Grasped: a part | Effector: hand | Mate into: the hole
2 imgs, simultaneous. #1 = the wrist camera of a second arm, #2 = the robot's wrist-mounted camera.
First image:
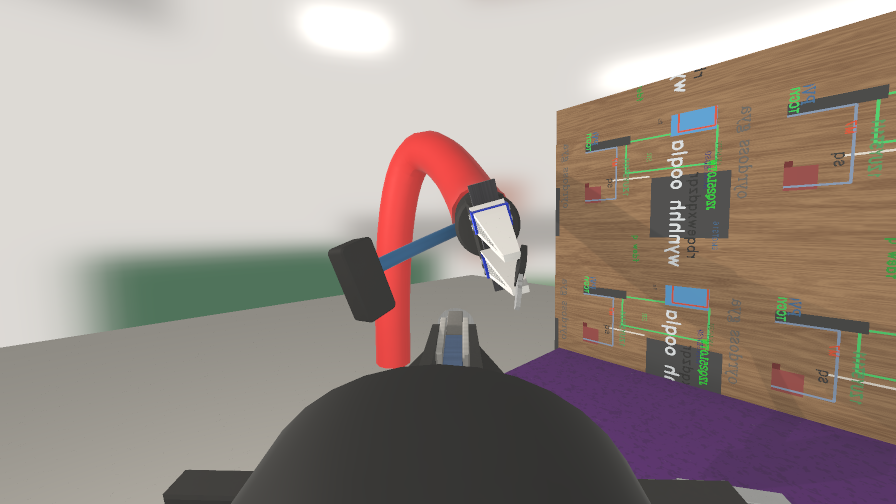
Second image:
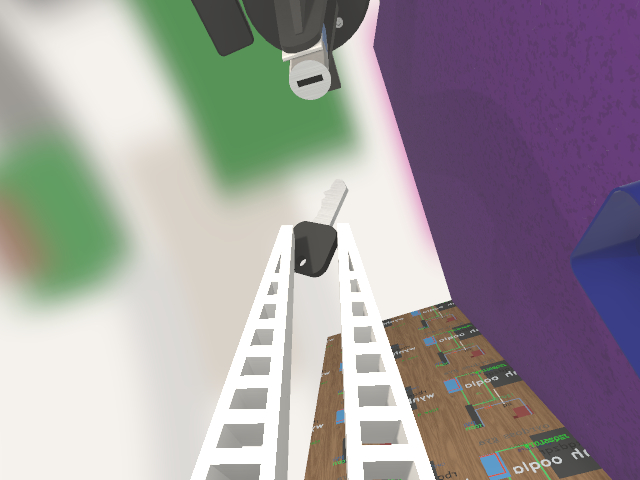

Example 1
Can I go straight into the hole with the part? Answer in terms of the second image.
Not yet. Tilt the part's tail end 25 degrees right and 19 degrees toward the camera, pivoting on its tip. Roll it 8 degrees clockwise, as seen from its tail end. Move the part 9.3 mm left and 27.0 mm toward the camera. Then slide it straight in.

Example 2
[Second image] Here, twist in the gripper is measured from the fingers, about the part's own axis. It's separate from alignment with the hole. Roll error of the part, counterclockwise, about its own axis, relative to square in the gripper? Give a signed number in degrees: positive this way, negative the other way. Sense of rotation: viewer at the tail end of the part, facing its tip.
26

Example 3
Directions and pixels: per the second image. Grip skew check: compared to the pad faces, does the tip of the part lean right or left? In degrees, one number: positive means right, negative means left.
24

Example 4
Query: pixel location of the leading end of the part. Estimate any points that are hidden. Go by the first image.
[517, 308]

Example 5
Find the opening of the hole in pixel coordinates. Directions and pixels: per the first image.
[455, 325]

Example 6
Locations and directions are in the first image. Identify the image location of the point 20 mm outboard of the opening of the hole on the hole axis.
[456, 306]

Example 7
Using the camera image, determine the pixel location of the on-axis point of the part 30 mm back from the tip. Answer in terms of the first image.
[520, 264]

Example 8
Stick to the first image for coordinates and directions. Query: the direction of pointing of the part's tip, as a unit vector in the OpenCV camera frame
[-0.21, 0.67, -0.72]

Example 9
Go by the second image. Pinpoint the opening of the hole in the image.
[310, 80]

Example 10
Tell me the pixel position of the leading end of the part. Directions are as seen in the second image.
[340, 180]

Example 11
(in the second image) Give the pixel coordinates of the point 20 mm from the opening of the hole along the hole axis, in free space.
[310, 113]

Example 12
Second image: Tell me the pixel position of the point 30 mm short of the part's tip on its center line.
[307, 252]

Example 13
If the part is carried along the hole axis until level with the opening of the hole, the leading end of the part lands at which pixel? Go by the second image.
[337, 141]

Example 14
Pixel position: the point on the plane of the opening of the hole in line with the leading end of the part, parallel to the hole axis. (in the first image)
[526, 331]

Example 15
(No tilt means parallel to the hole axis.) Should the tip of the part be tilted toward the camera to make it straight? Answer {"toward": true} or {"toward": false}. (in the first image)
{"toward": true}
